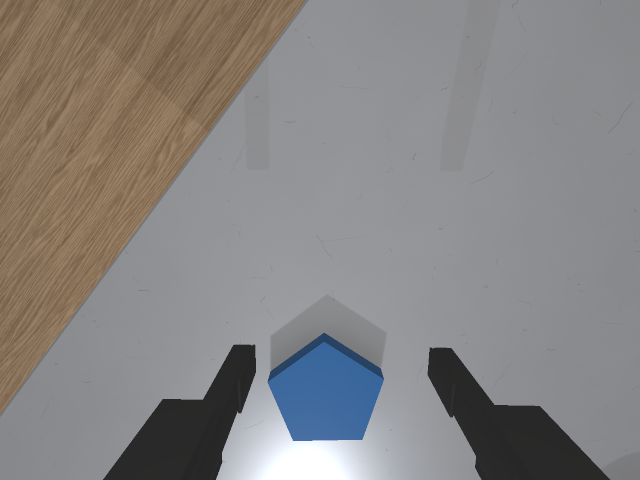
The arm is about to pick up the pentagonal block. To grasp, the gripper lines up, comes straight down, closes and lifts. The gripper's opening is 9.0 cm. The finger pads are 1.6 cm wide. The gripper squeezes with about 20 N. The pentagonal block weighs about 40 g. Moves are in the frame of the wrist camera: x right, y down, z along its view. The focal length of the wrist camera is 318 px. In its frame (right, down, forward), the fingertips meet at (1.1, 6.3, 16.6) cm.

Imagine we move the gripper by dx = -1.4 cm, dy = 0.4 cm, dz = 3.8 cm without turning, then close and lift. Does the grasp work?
No.
